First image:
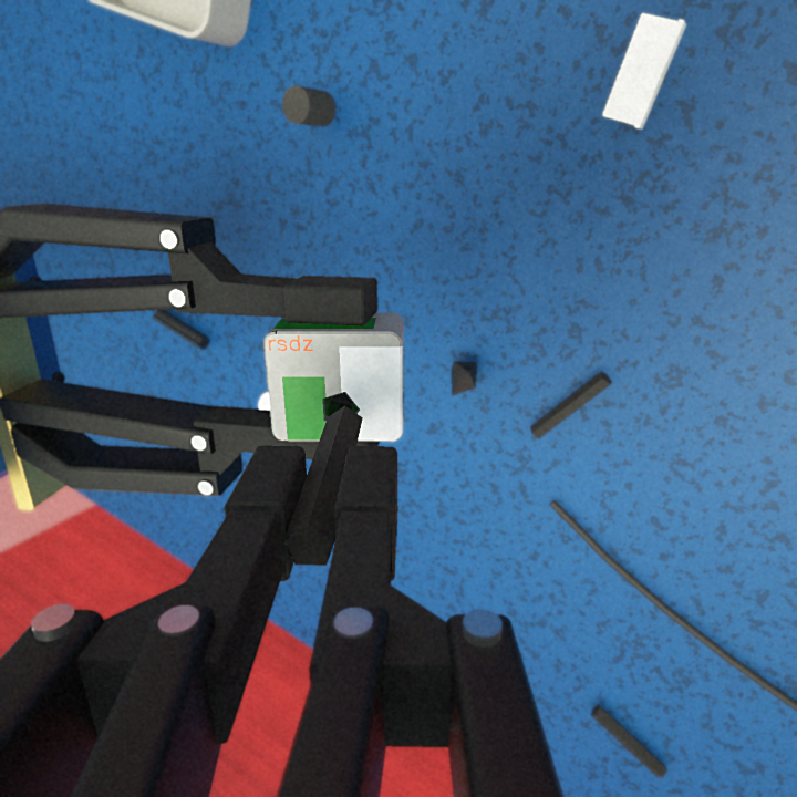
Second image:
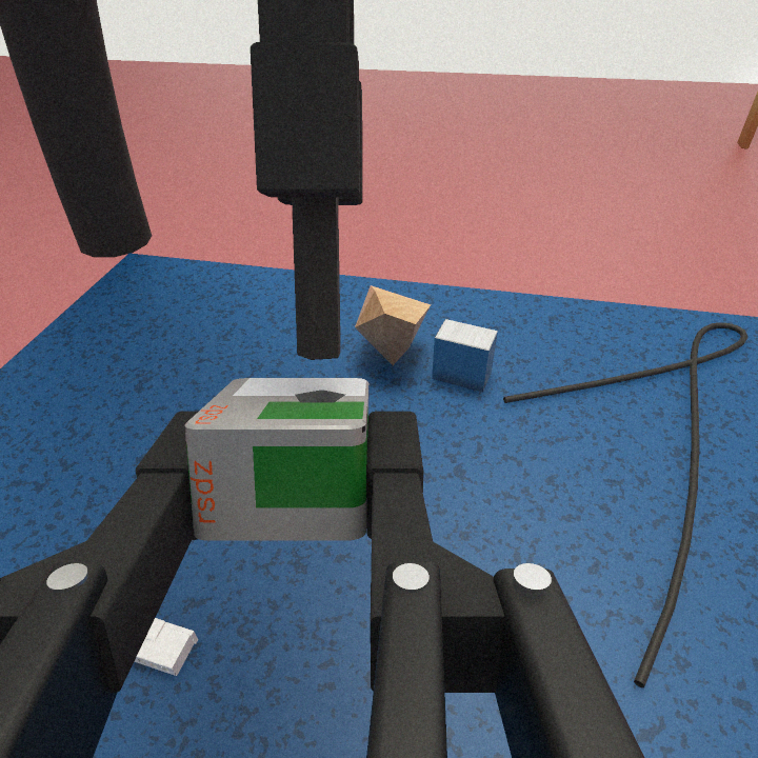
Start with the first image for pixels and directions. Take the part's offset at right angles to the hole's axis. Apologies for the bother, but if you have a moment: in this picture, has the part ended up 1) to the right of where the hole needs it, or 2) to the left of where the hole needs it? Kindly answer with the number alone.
1
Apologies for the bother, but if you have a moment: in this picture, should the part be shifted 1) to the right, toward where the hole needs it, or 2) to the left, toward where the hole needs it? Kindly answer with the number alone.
2
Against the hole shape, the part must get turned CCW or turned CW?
CW
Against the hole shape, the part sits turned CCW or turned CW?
CCW
